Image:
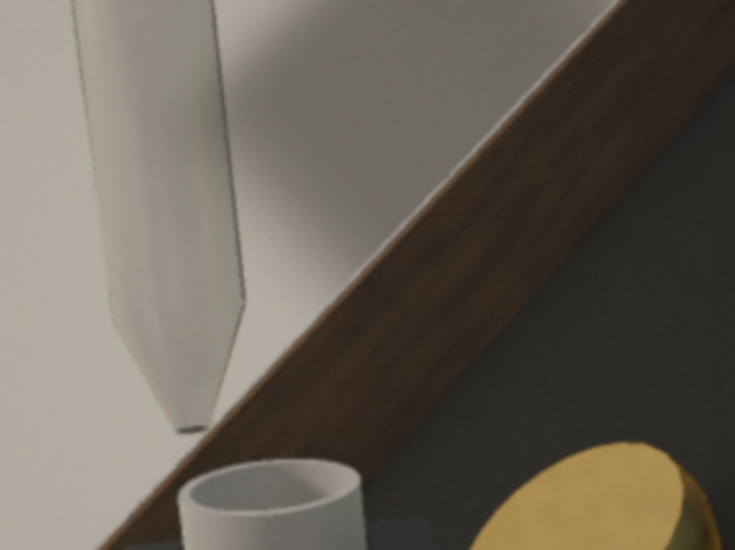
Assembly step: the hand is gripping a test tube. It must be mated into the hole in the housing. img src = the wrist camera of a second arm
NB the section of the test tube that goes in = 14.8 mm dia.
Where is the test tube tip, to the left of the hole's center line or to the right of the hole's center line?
left
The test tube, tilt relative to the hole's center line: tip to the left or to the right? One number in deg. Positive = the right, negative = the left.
0
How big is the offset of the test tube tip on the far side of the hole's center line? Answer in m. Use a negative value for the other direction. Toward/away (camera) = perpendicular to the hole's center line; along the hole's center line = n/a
0.002
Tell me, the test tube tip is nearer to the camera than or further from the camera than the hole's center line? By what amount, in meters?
further, 0.002 m
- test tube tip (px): [192, 430]
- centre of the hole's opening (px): [268, 485]
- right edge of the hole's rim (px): [347, 476]
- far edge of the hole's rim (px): [263, 464]
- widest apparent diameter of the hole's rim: 159 px
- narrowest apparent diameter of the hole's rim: 46 px
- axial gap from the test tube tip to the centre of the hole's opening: 0.006 m
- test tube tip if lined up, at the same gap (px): [262, 427]
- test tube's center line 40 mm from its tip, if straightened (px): [147, 56]
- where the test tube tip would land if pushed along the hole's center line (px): [198, 487]
